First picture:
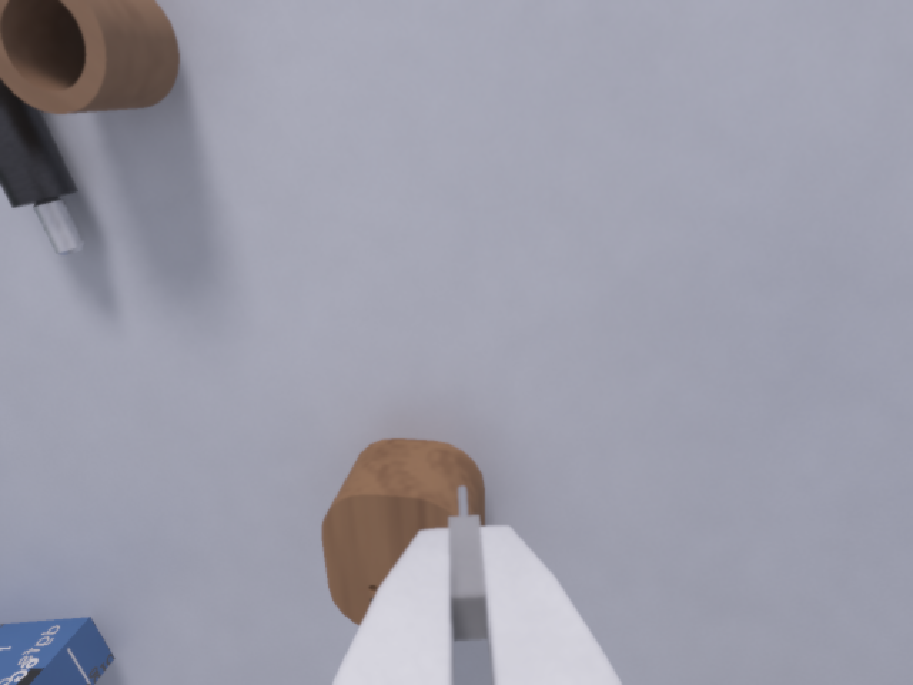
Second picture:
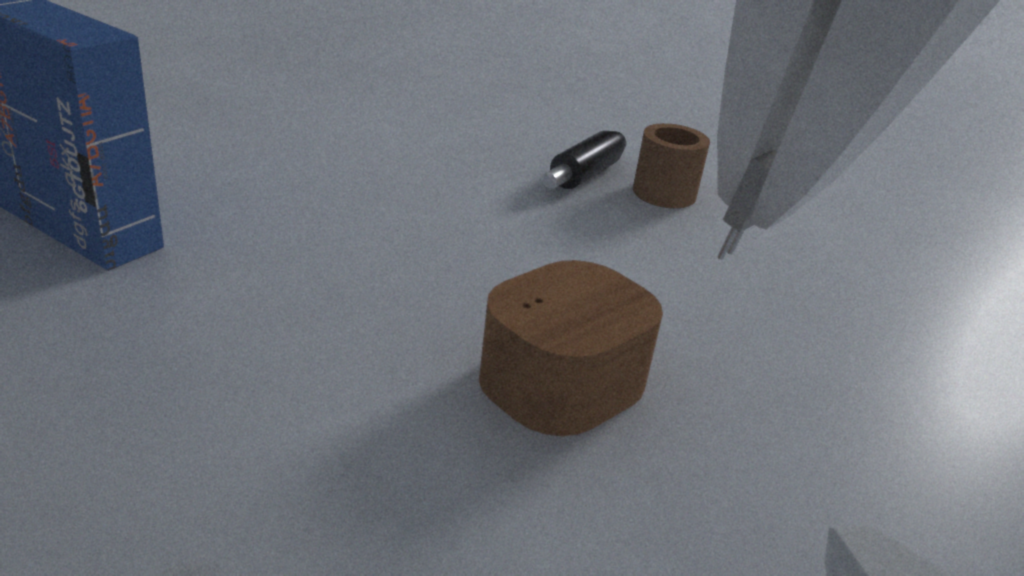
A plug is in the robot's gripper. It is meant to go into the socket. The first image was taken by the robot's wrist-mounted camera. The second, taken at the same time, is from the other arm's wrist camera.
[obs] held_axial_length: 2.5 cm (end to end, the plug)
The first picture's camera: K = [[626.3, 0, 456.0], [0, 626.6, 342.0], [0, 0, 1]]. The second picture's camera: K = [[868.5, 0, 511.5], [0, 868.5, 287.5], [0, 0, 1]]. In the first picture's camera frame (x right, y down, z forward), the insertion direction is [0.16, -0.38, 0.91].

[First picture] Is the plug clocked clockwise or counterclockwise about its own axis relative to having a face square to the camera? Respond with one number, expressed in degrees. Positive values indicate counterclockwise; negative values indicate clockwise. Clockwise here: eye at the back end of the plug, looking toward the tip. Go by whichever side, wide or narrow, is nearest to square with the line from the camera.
0

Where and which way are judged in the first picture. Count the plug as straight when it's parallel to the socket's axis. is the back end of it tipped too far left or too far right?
right

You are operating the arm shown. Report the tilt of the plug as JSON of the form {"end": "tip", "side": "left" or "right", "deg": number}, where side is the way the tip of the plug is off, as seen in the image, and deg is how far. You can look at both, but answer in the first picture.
{"end": "tip", "side": "left", "deg": 11}

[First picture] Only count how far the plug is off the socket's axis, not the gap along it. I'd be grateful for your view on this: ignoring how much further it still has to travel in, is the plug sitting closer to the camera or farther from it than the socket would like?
closer

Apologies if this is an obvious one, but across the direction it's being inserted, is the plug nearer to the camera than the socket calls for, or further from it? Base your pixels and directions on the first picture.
nearer
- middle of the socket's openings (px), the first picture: (373, 595)
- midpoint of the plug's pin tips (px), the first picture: (462, 498)
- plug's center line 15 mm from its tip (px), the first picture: (466, 564)
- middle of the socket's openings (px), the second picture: (532, 302)
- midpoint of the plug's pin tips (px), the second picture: (725, 255)
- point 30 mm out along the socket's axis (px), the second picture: (551, 172)
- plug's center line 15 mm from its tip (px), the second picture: (752, 198)
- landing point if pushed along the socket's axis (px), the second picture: (712, 299)
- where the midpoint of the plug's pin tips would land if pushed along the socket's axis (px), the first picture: (472, 459)

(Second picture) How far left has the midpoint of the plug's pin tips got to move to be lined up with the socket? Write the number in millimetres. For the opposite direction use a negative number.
37.3

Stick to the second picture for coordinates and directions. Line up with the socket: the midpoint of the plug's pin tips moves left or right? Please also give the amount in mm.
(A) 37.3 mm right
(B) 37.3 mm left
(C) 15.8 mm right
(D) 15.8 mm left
B
